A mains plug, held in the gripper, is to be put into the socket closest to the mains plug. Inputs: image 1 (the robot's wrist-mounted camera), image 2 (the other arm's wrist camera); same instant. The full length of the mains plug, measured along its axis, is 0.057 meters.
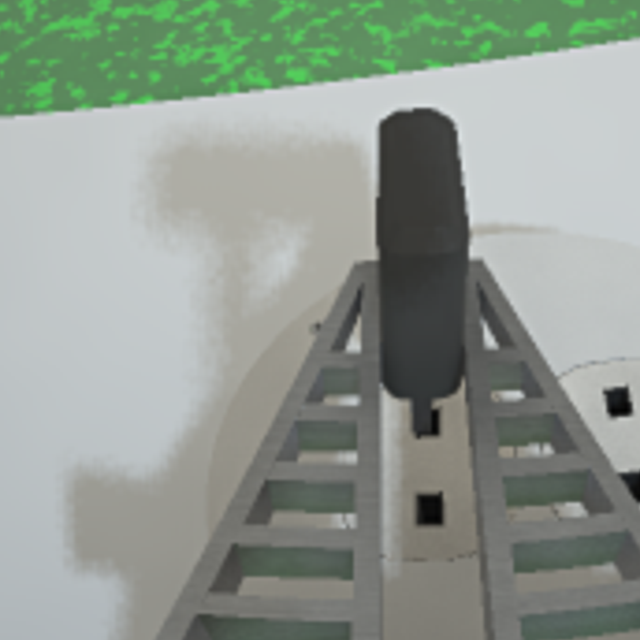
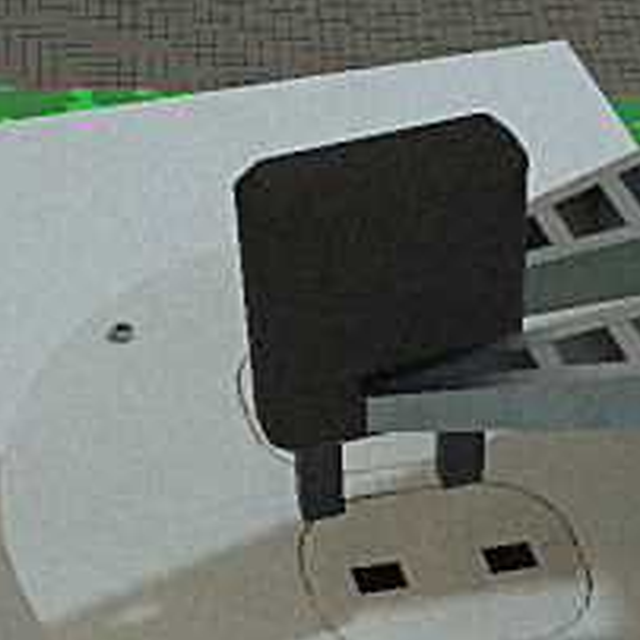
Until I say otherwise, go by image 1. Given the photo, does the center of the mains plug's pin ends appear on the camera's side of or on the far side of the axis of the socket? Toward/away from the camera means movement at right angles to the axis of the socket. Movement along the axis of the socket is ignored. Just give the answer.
Far side
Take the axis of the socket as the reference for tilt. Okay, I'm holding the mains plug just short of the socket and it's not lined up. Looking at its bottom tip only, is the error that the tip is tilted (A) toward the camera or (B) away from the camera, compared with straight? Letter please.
A
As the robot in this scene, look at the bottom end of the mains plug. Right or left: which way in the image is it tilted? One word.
left
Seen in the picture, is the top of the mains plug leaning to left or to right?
right
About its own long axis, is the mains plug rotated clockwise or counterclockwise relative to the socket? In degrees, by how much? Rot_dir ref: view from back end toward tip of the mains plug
1 degree counterclockwise
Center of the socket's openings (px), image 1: (428, 464)
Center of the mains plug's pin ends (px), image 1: (419, 380)
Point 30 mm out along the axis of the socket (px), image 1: (415, 393)
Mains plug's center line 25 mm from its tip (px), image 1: (419, 298)
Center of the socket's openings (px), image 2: (445, 567)
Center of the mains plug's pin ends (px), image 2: (391, 496)
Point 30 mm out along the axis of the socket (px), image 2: (468, 425)
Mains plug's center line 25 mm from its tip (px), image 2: (386, 358)
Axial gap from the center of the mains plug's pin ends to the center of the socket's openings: 18.0 mm
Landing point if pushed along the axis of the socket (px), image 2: (380, 578)
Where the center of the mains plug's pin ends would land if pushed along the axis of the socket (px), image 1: (426, 422)
